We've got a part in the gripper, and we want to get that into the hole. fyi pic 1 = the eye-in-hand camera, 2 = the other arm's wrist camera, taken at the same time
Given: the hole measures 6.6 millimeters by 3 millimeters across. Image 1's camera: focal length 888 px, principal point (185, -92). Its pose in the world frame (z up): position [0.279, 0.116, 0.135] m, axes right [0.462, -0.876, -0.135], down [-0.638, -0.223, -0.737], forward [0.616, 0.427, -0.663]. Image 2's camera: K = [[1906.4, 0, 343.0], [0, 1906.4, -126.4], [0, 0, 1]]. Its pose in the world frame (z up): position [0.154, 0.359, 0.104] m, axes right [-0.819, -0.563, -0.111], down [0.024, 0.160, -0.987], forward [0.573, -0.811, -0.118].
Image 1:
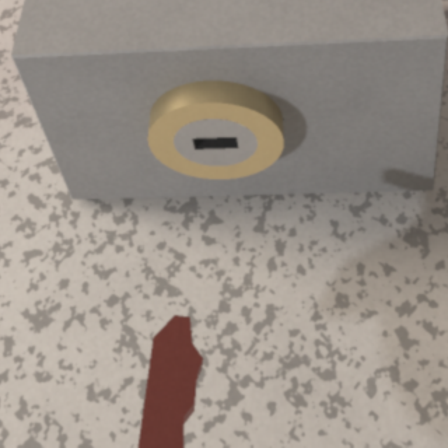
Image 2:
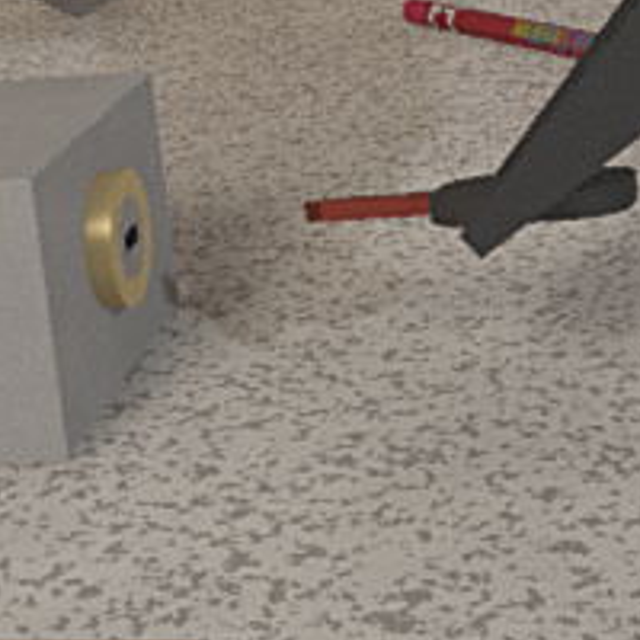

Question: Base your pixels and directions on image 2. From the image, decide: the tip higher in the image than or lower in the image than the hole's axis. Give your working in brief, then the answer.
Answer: Tip at (306, 211), hole at (131, 237)
Gap along the axis ≈ 27.1 mm
Pushed straight in, it lands at (122, 222)
Its miss has a component of 15.8 px up in the image
Scale that way ≈ 7.03 px/mm
Offset = 15.8 / 7.03 = 2.2 mm
Answer: Higher
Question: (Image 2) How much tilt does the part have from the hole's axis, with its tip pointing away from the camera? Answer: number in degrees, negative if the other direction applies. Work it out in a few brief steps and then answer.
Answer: If it were straight, the part would be seen about 78° from end-on
It's seen about 74° from end-on
Its tail end leans 78 - 74 = 4° toward the camera, so its tip points away from the camera
Answer: 4
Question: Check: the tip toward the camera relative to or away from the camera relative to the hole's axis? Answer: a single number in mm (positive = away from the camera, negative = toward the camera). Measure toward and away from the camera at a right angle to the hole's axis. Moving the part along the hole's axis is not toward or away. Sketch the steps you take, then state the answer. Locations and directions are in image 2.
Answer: Image 2: tip at (306, 211), hole at (131, 237)
Image 1: tip at (182, 320), hole at (215, 143)
Let g be the gap along the axis, d the offset away from image 2's camera, and s the offset downward in image 2
s ≈ -2.2 mm
In image 2 it looks 24.7 mm out along the axis: 0.95 g + 0.3 d = 24.7
In image 1 it looks -3.5 mm across the axis (right is positive): 0.99 d - 0.17 s = -3.5
Solving: g = 27.2 mm, d = -3.9 mm
Answer: -3.9
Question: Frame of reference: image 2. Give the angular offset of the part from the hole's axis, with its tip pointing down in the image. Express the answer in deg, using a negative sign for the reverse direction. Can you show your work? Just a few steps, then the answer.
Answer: Tip at (306, 211)
30 mm back along its center line: (516, 196)
If it were straight, that would be at (518, 198)
The difference has a component of 2.0 px up in the image
At about 7.36 px/mm, that's 2.0 / 7.36 = 0.3 mm
Its tail end leans asin(0.3 / 30) = 1° that way, so its tip points down in the image
Answer: 1
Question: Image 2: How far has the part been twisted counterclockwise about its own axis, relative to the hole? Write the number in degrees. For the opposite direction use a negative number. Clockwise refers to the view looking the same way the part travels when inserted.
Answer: -10
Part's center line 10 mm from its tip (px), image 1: (171, 408)
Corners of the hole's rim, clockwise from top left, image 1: (192, 138), (236, 136), (238, 148), (194, 149)
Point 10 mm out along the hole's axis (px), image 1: (213, 205)
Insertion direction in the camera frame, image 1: [0.05, -0.67, 0.74]
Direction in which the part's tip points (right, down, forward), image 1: [0.11, -0.65, 0.75]
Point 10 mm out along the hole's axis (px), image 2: (197, 233)
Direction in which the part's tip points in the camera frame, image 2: [-0.96, 0.11, 0.24]
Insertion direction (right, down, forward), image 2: [-0.98, 0.09, 0.18]
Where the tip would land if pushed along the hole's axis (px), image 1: (191, 130)
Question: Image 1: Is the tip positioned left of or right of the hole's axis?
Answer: Left
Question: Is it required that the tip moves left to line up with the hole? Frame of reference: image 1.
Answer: No
